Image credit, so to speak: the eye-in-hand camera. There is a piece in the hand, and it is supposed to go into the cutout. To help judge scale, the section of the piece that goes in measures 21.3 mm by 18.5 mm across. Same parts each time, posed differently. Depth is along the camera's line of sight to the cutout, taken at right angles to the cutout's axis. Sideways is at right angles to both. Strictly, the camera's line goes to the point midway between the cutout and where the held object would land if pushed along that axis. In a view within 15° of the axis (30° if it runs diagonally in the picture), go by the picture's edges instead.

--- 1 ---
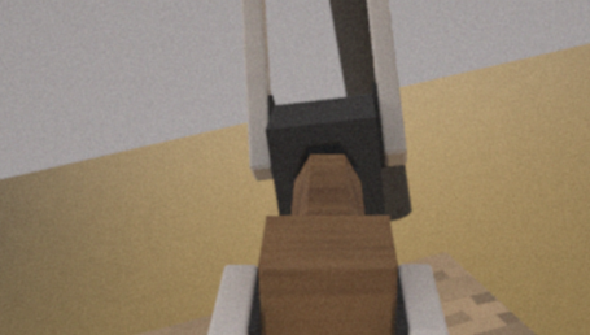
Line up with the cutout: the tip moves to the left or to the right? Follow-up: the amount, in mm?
left, 0.5 mm
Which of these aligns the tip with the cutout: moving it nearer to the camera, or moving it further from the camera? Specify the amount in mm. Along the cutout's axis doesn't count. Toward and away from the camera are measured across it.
further, 1.9 mm
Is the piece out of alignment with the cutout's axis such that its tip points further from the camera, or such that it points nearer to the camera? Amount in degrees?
nearer, 3°
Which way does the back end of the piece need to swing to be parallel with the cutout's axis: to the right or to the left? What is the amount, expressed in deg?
left, 2°
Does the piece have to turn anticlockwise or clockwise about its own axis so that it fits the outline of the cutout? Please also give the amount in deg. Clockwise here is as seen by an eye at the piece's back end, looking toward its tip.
anticlockwise, 7°
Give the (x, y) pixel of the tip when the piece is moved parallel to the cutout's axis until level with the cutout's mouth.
(328, 167)

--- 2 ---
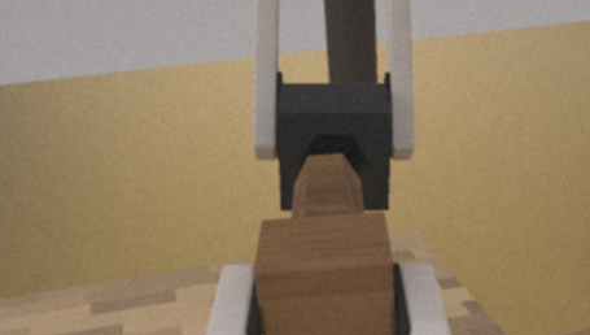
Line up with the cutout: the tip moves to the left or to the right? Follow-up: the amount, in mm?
right, 2.5 mm
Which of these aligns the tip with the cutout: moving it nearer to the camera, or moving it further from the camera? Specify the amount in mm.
nearer, 2.5 mm
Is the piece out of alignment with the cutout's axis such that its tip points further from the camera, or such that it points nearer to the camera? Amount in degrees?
0°
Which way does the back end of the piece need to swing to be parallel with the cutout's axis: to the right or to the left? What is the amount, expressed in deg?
0°
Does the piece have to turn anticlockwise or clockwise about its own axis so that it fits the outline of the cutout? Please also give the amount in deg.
clockwise, 4°
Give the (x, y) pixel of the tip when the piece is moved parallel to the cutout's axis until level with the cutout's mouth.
(327, 170)

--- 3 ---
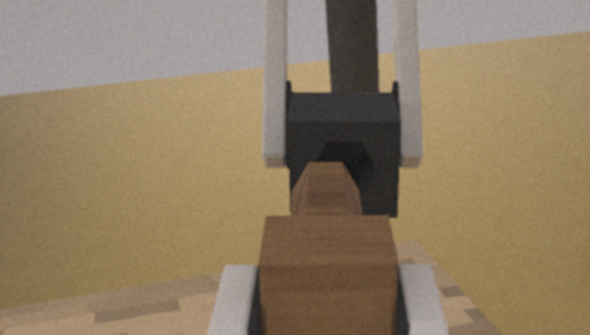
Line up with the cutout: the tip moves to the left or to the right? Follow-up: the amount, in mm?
right, 6.4 mm
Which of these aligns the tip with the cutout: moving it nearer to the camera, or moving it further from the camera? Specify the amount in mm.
nearer, 2.1 mm
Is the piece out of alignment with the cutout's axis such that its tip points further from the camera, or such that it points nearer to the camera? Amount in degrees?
further, 2°
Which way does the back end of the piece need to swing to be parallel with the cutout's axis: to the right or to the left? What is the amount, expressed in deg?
0°
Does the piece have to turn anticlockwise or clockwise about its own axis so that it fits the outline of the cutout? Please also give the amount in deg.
0°
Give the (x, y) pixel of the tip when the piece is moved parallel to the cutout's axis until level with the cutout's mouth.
(325, 177)

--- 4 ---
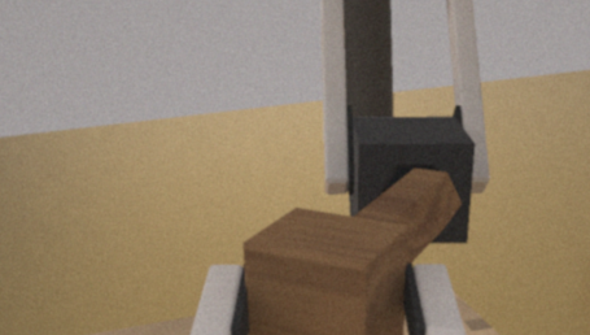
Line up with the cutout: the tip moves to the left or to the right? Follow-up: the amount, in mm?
left, 4.4 mm
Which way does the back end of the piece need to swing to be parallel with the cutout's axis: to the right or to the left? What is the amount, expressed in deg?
right, 25°
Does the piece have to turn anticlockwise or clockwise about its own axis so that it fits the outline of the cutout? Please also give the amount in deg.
0°
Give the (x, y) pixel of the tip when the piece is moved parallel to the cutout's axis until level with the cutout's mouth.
(427, 191)
